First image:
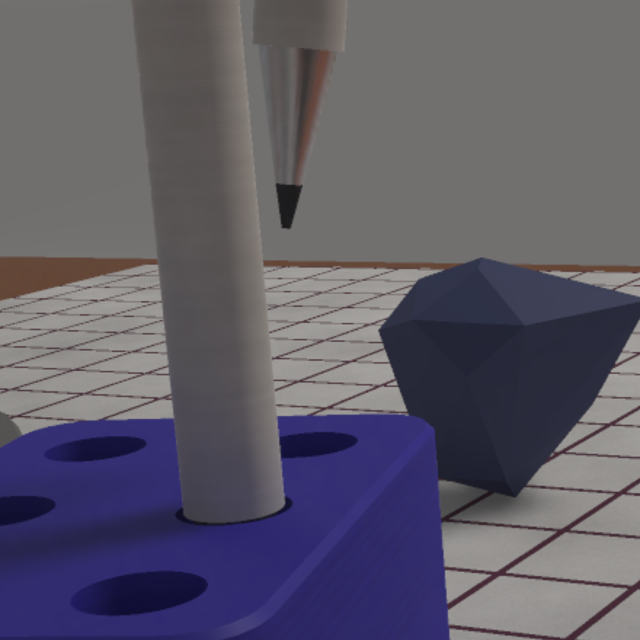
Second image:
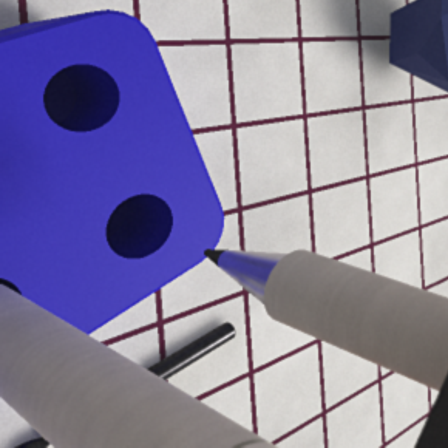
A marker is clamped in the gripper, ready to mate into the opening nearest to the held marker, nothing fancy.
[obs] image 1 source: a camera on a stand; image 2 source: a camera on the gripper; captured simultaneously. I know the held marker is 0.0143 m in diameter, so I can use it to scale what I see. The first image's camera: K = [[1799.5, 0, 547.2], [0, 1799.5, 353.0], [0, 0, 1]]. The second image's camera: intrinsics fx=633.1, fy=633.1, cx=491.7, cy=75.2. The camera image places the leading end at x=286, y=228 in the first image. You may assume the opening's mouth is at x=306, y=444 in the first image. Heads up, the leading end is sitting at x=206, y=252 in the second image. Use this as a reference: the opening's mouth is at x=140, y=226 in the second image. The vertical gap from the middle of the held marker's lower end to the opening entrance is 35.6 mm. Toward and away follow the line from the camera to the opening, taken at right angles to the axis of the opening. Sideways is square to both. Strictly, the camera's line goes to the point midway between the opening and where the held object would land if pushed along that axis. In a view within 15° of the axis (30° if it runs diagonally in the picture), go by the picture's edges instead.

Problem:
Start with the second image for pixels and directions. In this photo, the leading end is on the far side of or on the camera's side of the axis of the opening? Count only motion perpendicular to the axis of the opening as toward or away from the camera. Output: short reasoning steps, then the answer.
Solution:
The second image: leading end at x=206, y=252, opening at x=140, y=226
The first image: leading end at x=286, y=228, opening at x=306, y=444
Let g be the gap along the axis, d the offset away from the second image's camera, and s the offset downward in the second image
s ≈ 1.3 mm
In the second image it looks 14.7 mm out along the axis: 0.43 g + 0.9 d - 0.01 s = 14.7
In the first image it looks 34.2 mm out along the axis: 0.97 g + 0.1 d - 0.21 s = 34.2
Solving: g = 35.6 mm, d = -0.7 mm
=> Camera's side
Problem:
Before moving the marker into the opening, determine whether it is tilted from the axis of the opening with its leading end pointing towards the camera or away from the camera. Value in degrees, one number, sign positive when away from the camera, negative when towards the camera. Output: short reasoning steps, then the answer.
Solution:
If it were straight, the marker would be seen about 31° from end-on
It's seen about 39° from end-on
Its tail end leans 39 - 31 = 8° away from the camera, so its leading end points towards the camera
=> -8
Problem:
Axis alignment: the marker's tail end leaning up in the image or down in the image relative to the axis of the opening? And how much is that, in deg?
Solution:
Down, 2°
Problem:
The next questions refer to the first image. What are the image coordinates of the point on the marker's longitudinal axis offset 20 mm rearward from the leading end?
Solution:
x=294, y=100
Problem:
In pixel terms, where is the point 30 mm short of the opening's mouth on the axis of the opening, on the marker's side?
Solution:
x=290, y=261
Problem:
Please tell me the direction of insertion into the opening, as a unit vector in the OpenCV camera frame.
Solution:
[0.06, 0.98, 0.20]
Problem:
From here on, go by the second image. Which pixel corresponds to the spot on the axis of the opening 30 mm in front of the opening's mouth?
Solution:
x=199, y=243
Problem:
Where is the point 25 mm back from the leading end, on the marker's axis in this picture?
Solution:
x=282, y=281
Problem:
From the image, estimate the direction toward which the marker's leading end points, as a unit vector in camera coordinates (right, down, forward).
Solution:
[-0.85, -0.09, 0.52]
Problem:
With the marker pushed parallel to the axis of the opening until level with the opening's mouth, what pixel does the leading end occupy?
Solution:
x=135, y=230
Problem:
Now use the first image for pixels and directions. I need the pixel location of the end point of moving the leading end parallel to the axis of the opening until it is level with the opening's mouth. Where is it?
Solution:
x=305, y=447
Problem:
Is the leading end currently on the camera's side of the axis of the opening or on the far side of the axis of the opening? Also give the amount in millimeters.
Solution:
Camera's side, 1.5 mm
